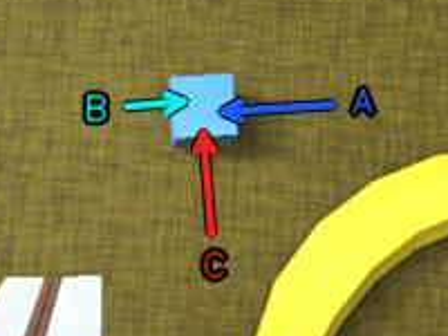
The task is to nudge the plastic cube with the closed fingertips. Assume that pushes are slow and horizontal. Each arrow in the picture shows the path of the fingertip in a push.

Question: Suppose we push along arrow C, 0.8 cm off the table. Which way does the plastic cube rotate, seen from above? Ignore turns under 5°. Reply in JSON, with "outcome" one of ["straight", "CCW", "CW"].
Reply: {"outcome": "straight"}
